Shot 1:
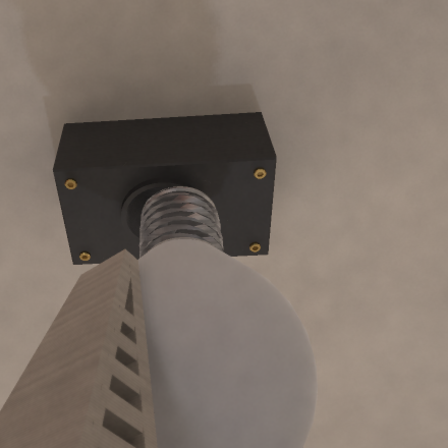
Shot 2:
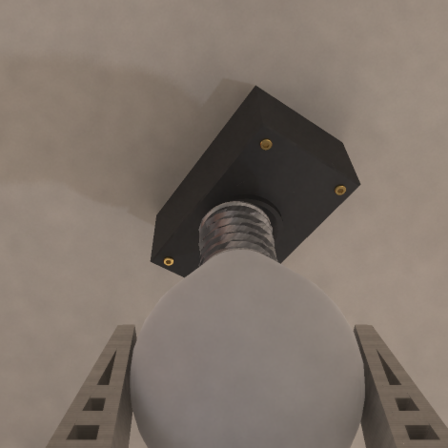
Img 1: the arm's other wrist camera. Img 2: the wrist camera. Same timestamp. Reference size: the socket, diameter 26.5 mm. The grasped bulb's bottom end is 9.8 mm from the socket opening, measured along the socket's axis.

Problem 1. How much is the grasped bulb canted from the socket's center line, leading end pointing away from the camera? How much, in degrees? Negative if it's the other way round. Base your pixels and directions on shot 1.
0
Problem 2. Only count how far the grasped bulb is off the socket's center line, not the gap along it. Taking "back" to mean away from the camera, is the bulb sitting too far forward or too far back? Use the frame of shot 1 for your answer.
too far forward
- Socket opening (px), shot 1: (163, 216)
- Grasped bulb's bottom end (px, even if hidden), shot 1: (179, 215)
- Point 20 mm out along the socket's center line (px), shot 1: (164, 256)
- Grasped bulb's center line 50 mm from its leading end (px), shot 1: (187, 339)
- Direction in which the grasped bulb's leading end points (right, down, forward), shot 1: [-0.01, -0.60, 0.80]
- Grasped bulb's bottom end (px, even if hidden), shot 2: (235, 228)
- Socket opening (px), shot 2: (243, 231)
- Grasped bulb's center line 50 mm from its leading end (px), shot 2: (243, 343)
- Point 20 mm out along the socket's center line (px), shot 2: (247, 267)
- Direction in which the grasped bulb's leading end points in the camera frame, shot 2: [-0.01, -0.59, 0.80]
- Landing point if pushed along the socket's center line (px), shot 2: (234, 211)
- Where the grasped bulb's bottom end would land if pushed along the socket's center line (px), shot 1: (177, 197)
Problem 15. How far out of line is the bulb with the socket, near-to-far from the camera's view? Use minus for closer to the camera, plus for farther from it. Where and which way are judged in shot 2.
-9 mm
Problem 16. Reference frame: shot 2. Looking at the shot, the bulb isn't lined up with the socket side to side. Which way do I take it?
Right
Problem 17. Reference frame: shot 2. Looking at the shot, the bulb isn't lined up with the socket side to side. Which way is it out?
Left
